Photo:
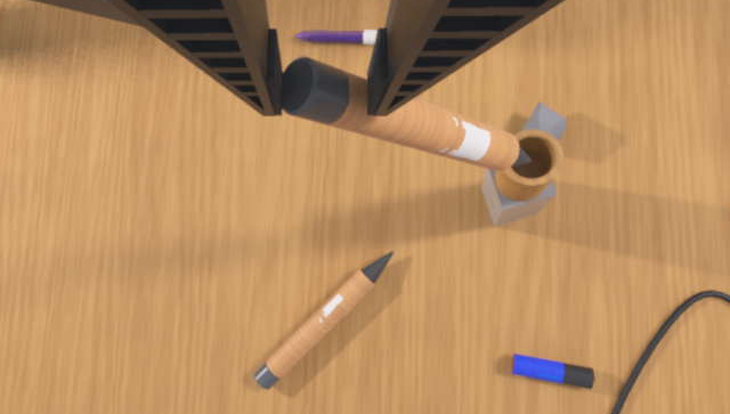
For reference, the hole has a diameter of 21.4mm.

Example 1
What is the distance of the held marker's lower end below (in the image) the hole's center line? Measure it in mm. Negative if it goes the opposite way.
3.9
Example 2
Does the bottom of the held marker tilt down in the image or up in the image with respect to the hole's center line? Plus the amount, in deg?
Up, 0.3 degrees
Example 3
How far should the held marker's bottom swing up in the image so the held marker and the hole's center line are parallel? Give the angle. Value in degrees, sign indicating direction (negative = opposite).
-0.3
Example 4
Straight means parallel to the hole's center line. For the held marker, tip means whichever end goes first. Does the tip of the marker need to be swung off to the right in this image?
No.
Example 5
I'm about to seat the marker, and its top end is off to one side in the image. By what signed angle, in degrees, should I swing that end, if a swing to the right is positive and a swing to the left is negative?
31.5°
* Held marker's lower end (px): (529,160)
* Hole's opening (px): (532,157)
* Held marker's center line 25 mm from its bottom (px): (503,152)
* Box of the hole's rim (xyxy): [508, 136, 555, 178]
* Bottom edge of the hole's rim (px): (533,178)
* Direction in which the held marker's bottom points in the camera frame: [0.75, 0.09, 0.65]
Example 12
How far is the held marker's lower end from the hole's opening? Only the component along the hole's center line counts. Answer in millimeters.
Can't tell exactly when looking along the axis: probably 0 to 17 mm. A look from the side would settle it.
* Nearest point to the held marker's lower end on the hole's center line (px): (534,152)
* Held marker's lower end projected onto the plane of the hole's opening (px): (527,165)
